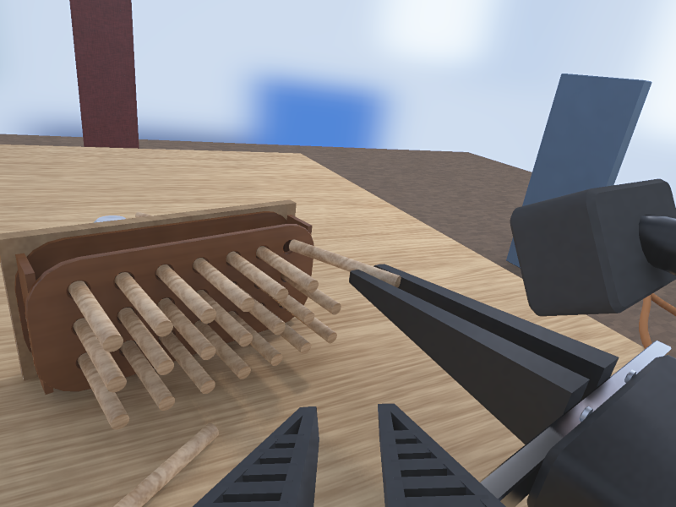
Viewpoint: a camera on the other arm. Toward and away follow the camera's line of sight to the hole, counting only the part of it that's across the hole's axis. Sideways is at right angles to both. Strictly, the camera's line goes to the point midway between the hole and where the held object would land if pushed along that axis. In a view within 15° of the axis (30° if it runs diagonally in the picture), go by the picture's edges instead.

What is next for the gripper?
Swing the grasped round peg's tail end 9.4° toward the bottom of the picture and 11.1° nearer to the camera, pivoting on its leading end. Move the grasped round peg 2 mm toward the bottom of the picture. Then push it straight in.
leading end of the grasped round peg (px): x=292, y=245
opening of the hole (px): x=289, y=247
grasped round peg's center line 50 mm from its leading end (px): x=372, y=273
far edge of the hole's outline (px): x=293, y=249
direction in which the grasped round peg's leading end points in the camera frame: [-0.83, -0.28, 0.49]

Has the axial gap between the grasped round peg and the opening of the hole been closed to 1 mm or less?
yes
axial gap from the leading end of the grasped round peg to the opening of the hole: 1 mm
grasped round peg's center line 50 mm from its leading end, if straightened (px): x=355, y=282
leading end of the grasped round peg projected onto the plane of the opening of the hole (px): x=291, y=244
